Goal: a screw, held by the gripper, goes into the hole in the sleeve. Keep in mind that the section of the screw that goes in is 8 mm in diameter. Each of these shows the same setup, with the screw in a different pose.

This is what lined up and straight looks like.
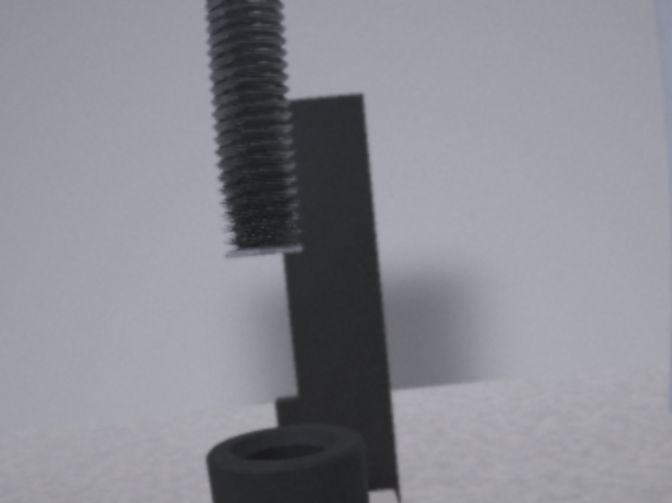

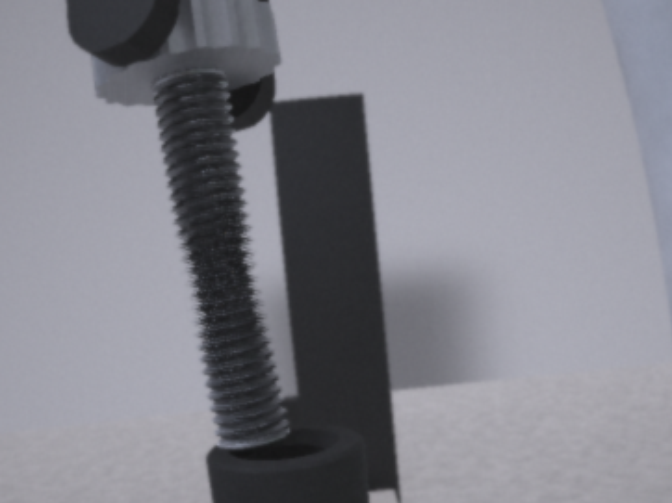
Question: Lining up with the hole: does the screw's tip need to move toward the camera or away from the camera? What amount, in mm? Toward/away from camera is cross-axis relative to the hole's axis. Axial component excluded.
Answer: Toward, 1 mm
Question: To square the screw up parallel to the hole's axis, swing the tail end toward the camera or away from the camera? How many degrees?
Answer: Toward, 2°
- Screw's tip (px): (254, 439)
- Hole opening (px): (284, 443)
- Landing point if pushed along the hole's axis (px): (255, 444)
